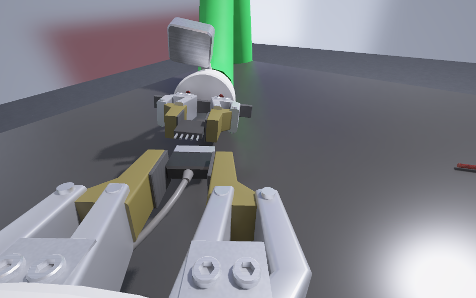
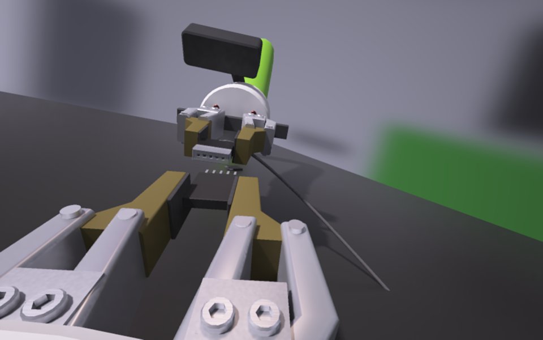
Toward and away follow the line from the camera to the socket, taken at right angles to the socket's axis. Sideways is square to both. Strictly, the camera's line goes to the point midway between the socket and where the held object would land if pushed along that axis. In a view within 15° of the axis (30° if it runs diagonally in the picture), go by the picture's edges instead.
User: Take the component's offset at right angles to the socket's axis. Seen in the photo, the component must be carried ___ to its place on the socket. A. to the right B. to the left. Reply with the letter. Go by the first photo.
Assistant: A

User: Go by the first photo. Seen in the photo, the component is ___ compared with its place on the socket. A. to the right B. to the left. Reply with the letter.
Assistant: B

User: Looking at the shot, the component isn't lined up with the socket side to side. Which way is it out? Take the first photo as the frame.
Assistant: Left
